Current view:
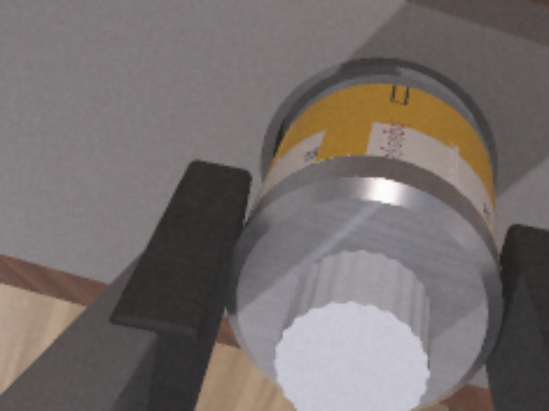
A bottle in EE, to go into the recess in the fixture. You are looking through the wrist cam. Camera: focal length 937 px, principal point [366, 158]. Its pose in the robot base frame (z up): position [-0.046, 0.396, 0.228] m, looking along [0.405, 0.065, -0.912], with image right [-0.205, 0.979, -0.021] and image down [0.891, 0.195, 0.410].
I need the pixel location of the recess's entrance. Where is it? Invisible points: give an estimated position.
[378, 170]
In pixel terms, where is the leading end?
[384, 172]
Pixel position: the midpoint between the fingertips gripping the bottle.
[368, 254]
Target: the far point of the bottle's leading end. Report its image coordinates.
[383, 254]
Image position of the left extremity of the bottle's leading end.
[291, 168]
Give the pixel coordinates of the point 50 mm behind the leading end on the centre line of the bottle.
[356, 338]
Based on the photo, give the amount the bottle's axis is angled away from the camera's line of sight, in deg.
24°
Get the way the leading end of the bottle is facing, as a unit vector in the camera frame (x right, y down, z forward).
[0.09, -0.39, 0.92]
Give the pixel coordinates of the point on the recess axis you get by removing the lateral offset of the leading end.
[378, 179]
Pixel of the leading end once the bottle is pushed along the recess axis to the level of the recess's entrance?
[385, 163]
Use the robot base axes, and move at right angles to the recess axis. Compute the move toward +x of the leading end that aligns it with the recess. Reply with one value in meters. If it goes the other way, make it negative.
+0.002
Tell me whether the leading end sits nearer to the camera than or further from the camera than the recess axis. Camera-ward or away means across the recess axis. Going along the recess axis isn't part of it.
Nearer
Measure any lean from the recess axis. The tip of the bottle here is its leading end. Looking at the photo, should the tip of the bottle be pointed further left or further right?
It should be pointed further left.
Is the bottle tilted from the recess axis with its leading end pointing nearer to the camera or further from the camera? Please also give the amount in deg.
Further, 1°
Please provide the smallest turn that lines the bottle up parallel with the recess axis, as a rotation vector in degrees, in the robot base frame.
[-4, 0, 0]
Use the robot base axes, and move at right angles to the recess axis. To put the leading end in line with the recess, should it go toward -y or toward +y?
-y
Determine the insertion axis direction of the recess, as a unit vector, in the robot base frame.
[0.00, 0.00, -1.00]
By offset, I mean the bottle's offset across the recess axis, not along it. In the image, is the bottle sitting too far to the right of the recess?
Yes
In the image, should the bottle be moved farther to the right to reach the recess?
No
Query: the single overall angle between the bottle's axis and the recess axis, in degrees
4°
